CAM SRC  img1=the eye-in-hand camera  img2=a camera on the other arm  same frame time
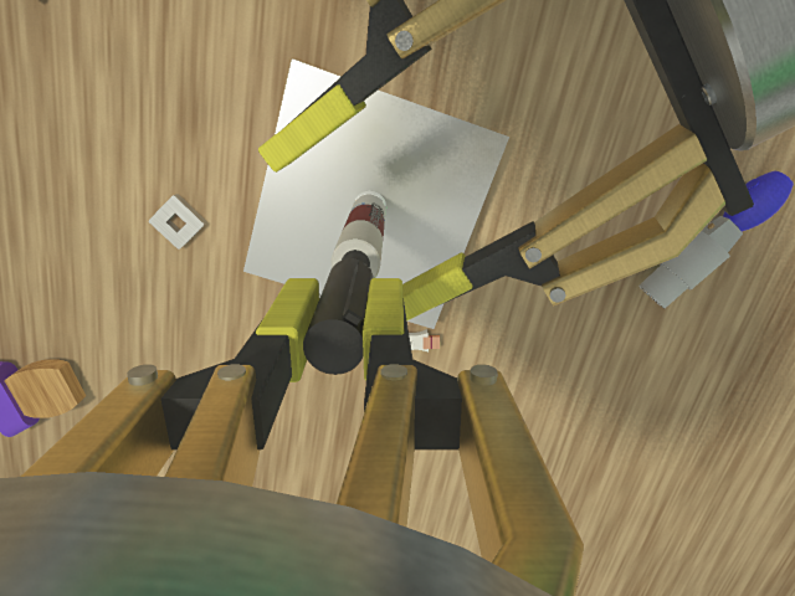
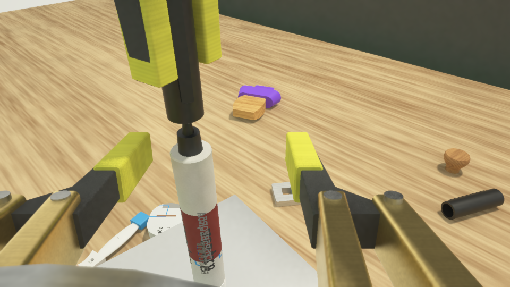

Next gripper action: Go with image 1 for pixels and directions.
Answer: It's lined up and straight, so push it straight on.
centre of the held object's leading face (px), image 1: (351, 279)
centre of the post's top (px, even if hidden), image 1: (352, 277)
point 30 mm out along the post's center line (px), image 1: (342, 315)
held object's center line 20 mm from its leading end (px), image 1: (345, 304)
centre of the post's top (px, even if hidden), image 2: (186, 119)
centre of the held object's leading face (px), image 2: (185, 115)
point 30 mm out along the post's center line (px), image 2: (174, 40)
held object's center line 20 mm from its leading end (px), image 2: (178, 63)
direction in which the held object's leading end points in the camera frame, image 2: [0.01, 0.82, 0.57]
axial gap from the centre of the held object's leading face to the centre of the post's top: 2.0 mm
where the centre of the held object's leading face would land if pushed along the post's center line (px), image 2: (186, 119)
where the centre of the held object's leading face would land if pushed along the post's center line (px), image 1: (351, 277)
